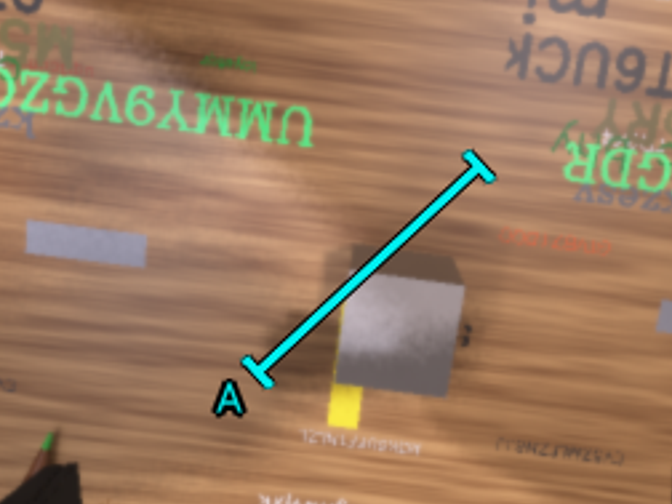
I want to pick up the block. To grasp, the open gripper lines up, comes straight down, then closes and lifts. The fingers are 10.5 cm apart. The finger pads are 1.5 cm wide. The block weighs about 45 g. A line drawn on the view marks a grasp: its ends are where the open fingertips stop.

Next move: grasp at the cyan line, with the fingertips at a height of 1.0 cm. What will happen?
It slips out as the fingers close.
